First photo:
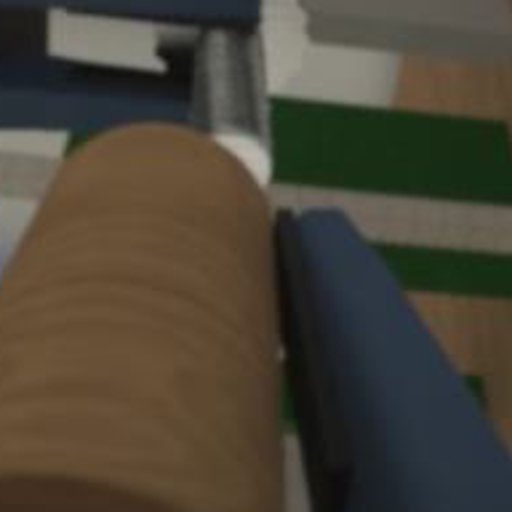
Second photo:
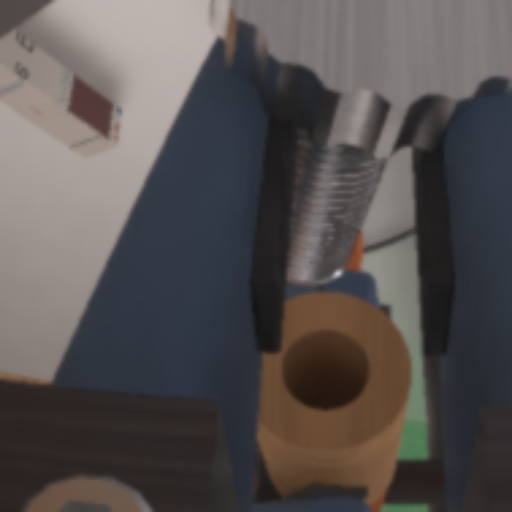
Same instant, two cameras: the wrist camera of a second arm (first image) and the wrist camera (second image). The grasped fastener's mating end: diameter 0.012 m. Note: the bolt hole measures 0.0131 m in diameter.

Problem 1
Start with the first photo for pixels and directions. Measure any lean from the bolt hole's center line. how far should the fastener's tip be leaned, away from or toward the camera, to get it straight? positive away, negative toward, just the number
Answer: -9°
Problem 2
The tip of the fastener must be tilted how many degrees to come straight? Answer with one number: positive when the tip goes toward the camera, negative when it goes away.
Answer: +9°
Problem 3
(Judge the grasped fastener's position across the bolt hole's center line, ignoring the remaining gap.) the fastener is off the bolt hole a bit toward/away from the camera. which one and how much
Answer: away, 1.7 mm
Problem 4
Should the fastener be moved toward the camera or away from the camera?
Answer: toward the camera
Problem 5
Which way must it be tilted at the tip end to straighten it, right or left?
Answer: left
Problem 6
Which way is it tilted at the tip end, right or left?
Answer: right
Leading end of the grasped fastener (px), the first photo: (230, 170)
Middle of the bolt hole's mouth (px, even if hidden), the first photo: (155, 234)
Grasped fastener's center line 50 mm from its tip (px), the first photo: (230, 34)
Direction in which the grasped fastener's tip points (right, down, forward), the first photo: [-0.09, 0.40, -0.91]
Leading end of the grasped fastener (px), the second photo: (305, 245)
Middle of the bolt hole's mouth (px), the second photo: (325, 369)
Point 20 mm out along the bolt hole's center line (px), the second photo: (322, 322)
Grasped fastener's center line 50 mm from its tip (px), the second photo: (374, 10)
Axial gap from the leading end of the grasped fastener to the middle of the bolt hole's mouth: 27.3 mm
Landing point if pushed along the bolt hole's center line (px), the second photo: (312, 320)
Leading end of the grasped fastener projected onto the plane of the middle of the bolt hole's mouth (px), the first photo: (226, 257)
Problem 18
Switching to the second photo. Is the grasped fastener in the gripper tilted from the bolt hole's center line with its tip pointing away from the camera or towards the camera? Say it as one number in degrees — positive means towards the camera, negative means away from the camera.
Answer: -2
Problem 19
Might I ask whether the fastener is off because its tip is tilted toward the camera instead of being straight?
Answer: No
